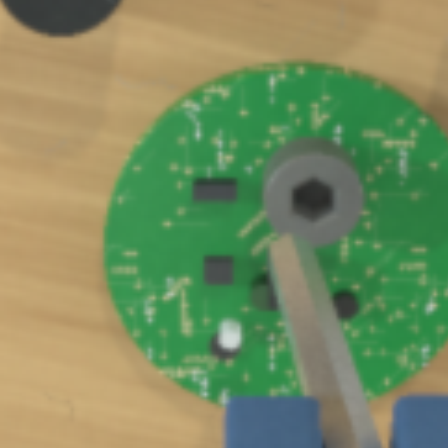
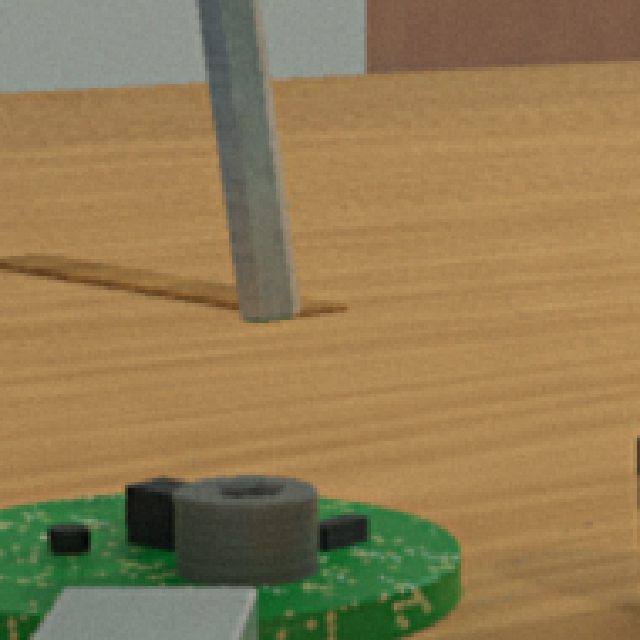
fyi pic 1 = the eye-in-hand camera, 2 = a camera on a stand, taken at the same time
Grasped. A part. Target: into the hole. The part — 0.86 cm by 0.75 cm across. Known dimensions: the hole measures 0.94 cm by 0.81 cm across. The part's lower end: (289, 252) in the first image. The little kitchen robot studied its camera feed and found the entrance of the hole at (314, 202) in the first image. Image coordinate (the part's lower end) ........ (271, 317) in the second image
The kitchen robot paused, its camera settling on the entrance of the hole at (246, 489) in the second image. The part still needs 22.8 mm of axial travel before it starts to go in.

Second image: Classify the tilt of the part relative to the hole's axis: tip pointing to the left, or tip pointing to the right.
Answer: right
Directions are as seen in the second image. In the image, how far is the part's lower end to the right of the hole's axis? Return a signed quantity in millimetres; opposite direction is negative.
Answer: 3.9
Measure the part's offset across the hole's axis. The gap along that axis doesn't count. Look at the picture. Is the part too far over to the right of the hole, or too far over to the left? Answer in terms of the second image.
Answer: right
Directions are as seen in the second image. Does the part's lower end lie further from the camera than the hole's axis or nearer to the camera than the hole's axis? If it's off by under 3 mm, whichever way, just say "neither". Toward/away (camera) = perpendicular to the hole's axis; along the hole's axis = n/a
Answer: further
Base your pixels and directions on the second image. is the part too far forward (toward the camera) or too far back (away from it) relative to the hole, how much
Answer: too far back, 4.7 mm
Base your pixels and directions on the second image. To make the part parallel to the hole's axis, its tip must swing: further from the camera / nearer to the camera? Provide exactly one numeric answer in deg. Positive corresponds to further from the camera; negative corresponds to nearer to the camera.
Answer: -1
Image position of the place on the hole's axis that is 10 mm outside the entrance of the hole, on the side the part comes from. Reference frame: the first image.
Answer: (318, 221)
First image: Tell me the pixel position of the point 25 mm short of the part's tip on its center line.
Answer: (312, 326)
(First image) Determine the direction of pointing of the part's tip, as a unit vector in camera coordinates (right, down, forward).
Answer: [-0.13, -0.50, 0.86]
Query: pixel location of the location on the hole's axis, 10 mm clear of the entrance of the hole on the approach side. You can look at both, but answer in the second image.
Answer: (244, 417)
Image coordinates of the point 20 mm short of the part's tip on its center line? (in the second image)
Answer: (251, 172)
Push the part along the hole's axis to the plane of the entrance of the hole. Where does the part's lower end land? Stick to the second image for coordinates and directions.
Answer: (274, 481)
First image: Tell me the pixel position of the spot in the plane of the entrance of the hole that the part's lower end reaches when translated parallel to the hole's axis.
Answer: (282, 204)
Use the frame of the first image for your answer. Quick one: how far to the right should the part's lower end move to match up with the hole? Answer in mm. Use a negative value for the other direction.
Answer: 6.1
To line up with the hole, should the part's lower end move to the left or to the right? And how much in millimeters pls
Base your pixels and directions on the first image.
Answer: 6.1 mm right
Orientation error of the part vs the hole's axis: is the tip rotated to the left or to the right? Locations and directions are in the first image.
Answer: left
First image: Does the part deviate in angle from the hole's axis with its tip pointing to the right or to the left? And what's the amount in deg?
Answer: 5° left
